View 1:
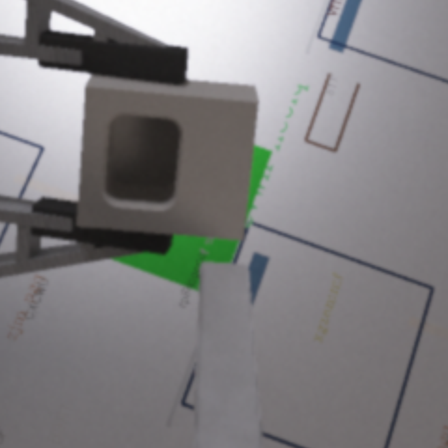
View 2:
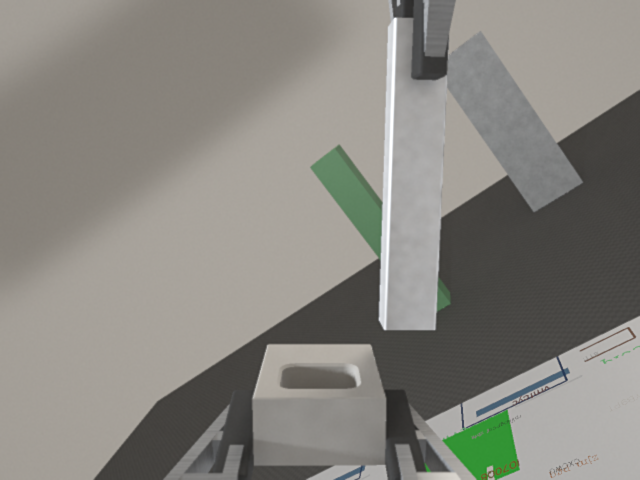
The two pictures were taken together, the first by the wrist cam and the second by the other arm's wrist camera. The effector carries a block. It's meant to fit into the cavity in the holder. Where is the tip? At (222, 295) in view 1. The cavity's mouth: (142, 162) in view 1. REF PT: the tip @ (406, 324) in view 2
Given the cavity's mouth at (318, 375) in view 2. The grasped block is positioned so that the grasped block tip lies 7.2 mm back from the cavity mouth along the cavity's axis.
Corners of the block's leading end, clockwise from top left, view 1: (200, 261), (248, 264), (244, 328), (197, 325)
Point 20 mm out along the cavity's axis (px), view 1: (135, 190)
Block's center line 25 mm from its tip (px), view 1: (223, 350)
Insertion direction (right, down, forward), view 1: [-0.01, -0.30, 0.96]
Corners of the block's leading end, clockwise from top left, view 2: (378, 319), (427, 319), (436, 330), (384, 330)
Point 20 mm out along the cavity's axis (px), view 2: (318, 299)
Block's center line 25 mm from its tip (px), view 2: (409, 240)
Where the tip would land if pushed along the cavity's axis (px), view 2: (406, 348)
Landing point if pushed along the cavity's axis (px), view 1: (222, 282)

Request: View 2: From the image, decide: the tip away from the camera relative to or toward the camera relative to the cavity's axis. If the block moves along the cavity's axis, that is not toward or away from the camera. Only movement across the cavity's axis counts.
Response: Away

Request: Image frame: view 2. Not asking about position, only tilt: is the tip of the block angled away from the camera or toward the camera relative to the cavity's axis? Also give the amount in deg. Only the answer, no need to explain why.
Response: 0 degrees

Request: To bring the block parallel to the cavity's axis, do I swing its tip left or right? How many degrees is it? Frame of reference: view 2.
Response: 1 degree right

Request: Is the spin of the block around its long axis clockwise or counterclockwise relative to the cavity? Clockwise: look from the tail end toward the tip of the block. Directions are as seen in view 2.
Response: Counterclockwise

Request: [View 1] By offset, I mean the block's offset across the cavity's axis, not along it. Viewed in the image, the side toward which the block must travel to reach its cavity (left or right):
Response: Left

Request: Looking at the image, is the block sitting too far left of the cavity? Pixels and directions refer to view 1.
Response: No
